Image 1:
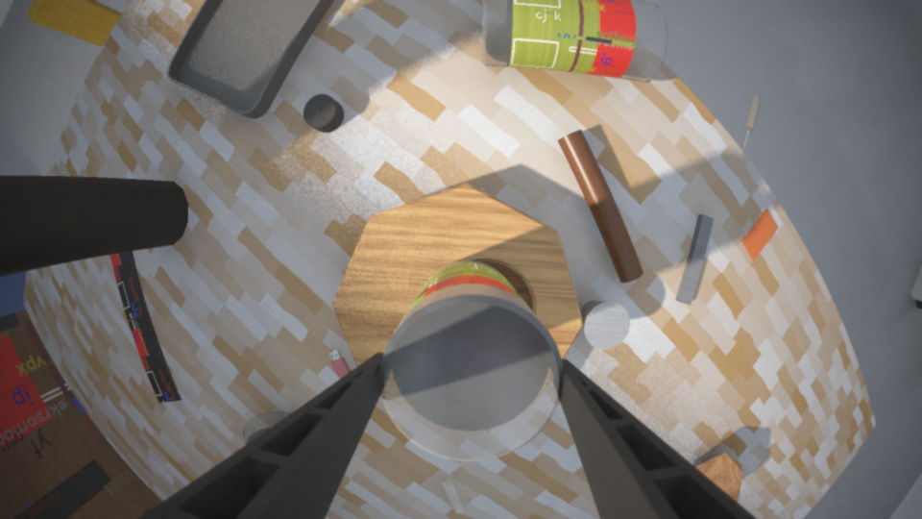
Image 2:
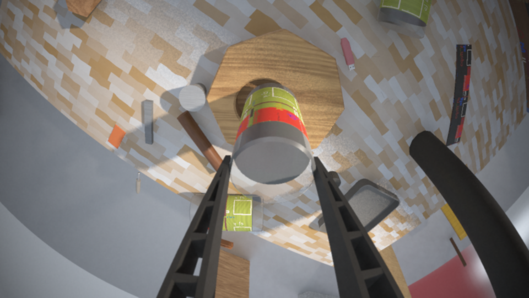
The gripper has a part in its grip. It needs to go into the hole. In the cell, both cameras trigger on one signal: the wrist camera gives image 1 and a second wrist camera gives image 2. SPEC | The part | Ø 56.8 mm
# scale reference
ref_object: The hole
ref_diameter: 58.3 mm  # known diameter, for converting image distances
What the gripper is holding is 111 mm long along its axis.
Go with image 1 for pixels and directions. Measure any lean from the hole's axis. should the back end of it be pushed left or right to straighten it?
left

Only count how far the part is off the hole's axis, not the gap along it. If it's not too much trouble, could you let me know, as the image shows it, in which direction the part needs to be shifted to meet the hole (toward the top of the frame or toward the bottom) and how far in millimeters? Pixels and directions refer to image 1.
Toward the bottom of the frame, 1.6 mm

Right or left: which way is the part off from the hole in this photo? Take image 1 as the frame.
It's off to the left.

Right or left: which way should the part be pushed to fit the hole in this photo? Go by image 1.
It should be pushed to the right.

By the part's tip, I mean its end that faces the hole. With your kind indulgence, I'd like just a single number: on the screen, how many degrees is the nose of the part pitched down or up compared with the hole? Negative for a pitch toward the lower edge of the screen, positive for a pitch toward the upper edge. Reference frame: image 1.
-2°

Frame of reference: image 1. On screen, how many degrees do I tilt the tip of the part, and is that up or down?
2°, up
